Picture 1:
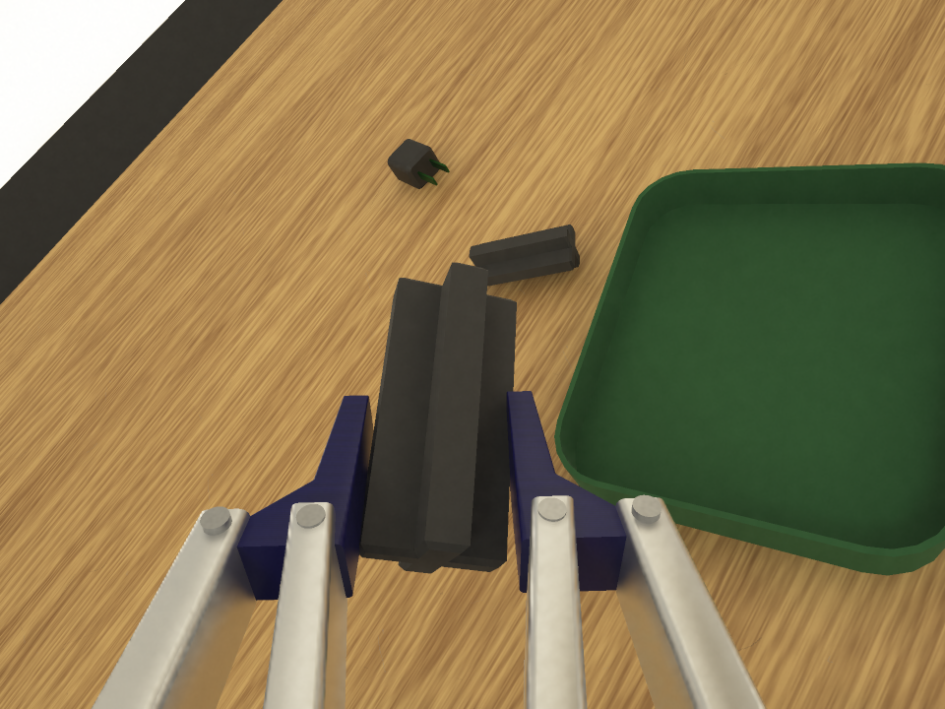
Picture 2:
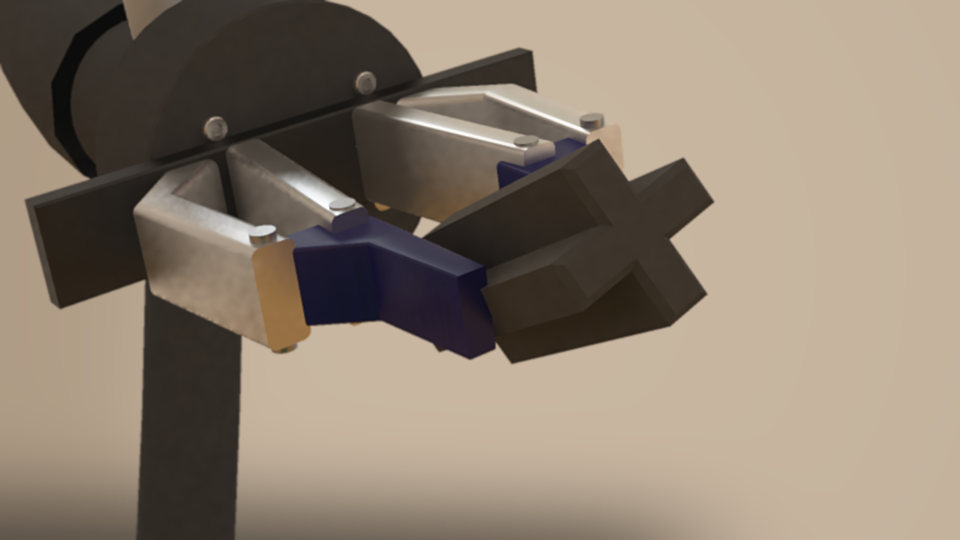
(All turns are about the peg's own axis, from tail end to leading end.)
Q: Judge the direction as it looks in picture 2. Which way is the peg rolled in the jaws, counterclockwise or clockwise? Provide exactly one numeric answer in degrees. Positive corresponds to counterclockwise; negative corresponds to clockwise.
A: 16

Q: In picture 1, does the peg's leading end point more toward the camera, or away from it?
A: Away

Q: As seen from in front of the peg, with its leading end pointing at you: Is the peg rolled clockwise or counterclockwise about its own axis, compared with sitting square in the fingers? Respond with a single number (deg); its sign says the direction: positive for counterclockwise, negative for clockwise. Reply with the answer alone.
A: 16

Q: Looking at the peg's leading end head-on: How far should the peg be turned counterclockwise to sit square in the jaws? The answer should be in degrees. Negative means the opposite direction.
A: -16

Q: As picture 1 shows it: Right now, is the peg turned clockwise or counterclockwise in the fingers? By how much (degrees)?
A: 16° clockwise
